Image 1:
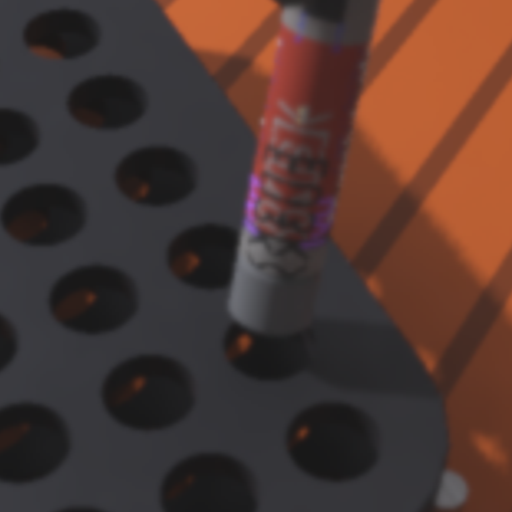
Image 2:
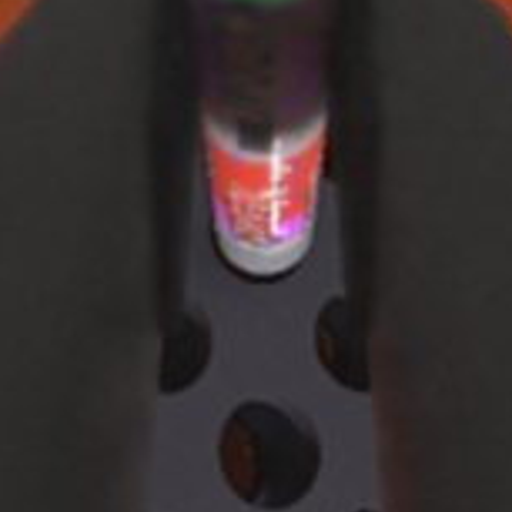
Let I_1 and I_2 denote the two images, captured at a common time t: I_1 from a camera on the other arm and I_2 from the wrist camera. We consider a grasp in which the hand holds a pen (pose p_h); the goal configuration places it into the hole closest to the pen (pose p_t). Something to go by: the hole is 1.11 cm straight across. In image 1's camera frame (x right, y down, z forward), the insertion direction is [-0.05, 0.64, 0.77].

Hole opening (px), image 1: [269, 344]
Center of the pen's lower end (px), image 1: [269, 318]
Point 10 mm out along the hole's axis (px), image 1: [272, 290]
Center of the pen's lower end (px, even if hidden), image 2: [264, 228]
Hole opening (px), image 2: [258, 233]
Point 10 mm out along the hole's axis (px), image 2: [294, 210]
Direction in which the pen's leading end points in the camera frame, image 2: [0.00, 0.40, 0.92]
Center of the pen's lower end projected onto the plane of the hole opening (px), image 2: [251, 236]
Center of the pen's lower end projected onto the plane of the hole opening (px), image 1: [268, 338]
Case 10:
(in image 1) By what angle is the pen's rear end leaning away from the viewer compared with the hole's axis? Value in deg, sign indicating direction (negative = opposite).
20
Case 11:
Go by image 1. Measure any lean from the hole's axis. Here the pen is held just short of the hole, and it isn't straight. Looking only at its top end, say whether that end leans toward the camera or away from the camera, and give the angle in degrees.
Away from the camera, 20°
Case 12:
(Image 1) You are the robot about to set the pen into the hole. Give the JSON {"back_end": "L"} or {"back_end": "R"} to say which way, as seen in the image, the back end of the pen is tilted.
{"back_end": "R"}
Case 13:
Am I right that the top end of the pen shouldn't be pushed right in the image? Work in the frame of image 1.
Yes
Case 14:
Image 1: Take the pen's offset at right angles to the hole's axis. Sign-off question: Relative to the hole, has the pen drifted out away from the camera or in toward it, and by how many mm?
Out away from the camera, 0.9 mm
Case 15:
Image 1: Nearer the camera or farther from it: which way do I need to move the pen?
Nearer the camera.
